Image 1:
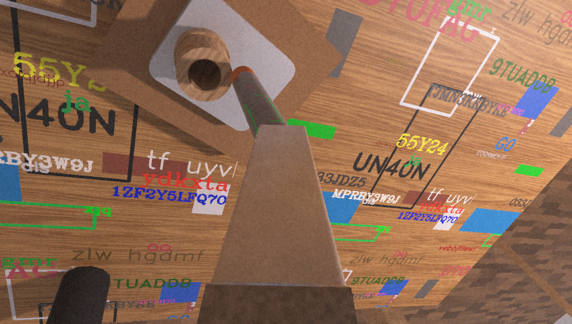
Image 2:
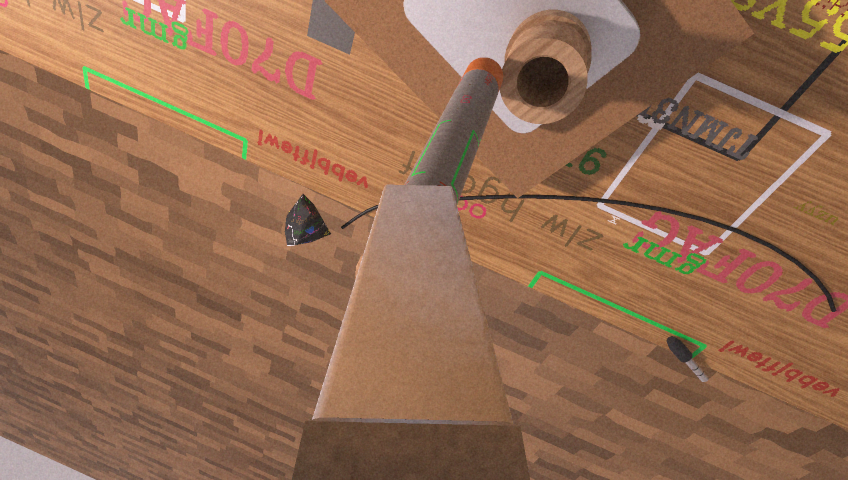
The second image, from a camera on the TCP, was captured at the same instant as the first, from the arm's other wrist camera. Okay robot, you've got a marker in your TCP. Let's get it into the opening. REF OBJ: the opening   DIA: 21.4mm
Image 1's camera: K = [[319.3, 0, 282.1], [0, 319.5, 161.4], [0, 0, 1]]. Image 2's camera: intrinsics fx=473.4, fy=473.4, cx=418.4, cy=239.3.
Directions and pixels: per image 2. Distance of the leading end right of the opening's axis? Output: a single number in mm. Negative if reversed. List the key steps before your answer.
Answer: Leading end at [484, 75], opening at [542, 83]
Gap along the axis ≈ 3.5 mm
Pushed straight in, it lands at [485, 73]
Its miss has a component of 56.6 px left
Scale that way ≈ 2.35 px/mm
Offset = 56.6 / 2.35 = 24.1 mm
So: -24.1
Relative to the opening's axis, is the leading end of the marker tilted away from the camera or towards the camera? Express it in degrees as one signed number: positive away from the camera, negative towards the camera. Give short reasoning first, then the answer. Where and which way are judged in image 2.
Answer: If it were straight, the marker would be seen about 19° from end-on
It's seen about 23° from end-on
Its tail end leans 23 - 19 = 4° away from the camera, so its leading end points towards the camera
So: -4
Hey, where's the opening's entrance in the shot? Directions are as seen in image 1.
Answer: [205, 75]
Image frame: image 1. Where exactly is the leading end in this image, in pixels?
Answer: [242, 77]
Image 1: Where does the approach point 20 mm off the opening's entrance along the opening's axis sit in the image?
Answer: [206, 87]
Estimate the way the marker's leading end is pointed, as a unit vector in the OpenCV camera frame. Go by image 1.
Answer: [-0.25, -0.50, 0.83]
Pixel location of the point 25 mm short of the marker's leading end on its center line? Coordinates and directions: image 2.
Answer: [473, 100]
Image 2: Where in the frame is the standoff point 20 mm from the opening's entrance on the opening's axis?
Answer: [538, 100]
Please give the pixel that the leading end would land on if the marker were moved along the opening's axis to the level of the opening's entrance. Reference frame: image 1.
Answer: [242, 76]
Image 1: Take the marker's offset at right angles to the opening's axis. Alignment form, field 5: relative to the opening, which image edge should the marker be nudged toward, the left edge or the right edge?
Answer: Left edge
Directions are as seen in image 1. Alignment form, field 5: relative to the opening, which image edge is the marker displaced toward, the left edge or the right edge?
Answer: Right edge
